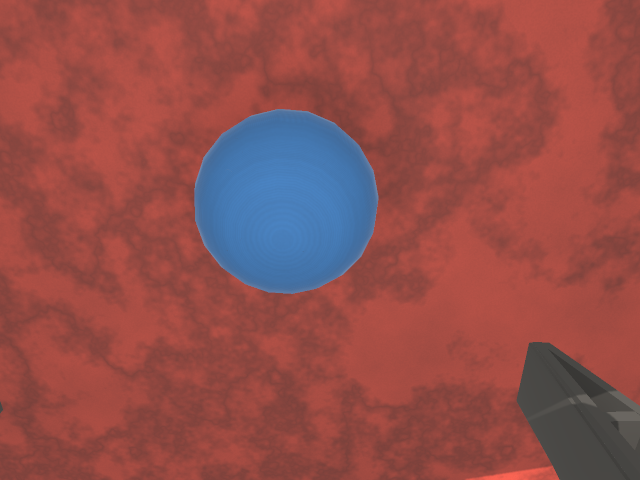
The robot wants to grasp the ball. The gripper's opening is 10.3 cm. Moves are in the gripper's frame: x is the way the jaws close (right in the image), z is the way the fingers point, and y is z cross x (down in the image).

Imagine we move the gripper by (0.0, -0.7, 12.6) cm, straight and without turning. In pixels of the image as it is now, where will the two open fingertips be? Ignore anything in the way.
(168, 169) and (405, 167)

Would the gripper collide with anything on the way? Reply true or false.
false

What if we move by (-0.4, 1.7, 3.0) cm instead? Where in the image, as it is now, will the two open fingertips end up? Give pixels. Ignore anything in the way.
(65, 353) and (450, 347)

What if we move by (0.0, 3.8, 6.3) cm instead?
(135, 342) and (429, 338)

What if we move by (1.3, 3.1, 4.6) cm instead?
(153, 357) and (483, 353)
